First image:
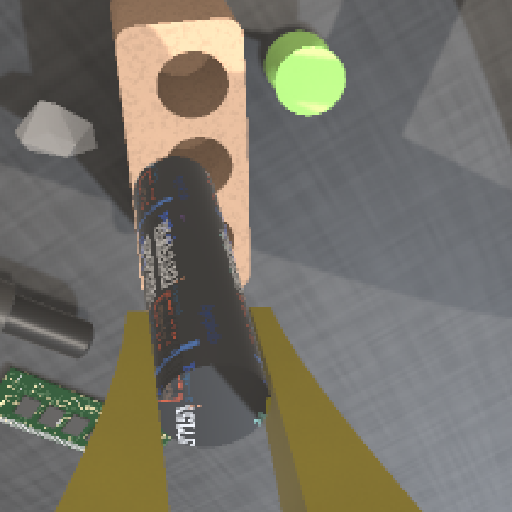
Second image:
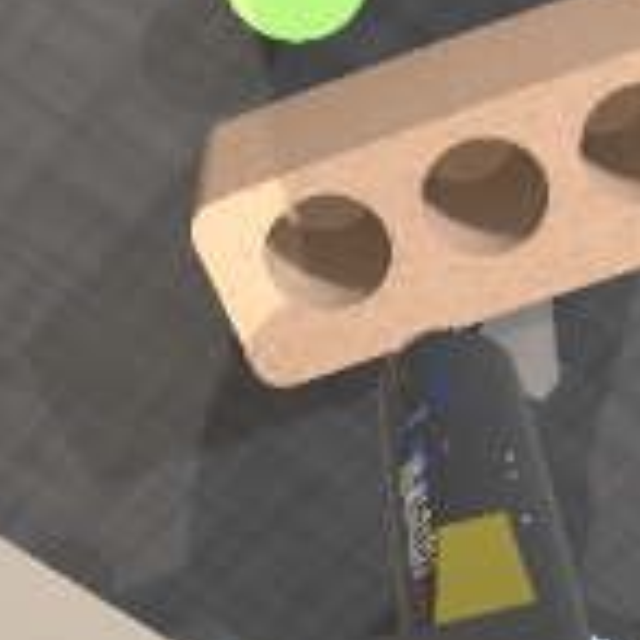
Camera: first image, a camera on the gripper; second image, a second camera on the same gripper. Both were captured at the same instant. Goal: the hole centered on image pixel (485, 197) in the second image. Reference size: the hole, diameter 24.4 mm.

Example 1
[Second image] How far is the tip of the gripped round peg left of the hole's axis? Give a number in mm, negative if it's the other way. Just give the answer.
14.8
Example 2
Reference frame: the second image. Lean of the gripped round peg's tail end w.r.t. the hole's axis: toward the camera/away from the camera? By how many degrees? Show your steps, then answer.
Leading end at (449, 392)
30 mm back along its center line: (468, 491)
If it were straight, that would be at (468, 491)
The difference has a component of 0.0 px away from the camera
At about 5.6 px/mm, that's 0.0 / 5.6 = 0.0 mm
Its tail end leans asin(0.0 / 30) = 0° that way
Answer: 0°
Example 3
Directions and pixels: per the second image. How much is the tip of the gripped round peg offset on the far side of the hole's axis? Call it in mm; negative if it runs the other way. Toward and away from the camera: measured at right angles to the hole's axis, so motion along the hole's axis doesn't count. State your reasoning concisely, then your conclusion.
The second image: leading end at (449, 392), hole at (485, 197)
The first image: leading end at (173, 192), hole at (198, 168)
Let g be the gap along the axis, d the offset away from the second image's camera, and s the offset to the right in the second image
s ≈ -14.8 mm
In the second image it looks 28.6 mm out along the axis: 0.39 g + 0.92 d + 0.06 s = 28.6
In the first image it looks 5.1 mm out along the axis: 0.48 g - 0.24 d + 0.84 s = 5.1
Solving: g = 43.4 mm, d = 13.7 mm
Answer: 13.7
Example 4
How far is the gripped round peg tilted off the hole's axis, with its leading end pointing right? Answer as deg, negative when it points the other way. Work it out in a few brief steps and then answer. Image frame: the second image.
Leading end at (449, 392)
30 mm back along its center line: (468, 491)
If it were straight, that would be at (468, 491)
The difference has a component of 0.0 px left
At about 6.72 px/mm, that's 0.0 / 6.72 = 0.0 mm
Its tail end leans asin(0.0 / 30) = 0° that way
Answer: 0
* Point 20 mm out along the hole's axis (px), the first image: (206, 196)
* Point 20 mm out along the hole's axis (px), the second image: (499, 240)
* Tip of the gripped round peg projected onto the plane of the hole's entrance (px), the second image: (426, 280)
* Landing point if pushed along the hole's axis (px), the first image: (160, 130)
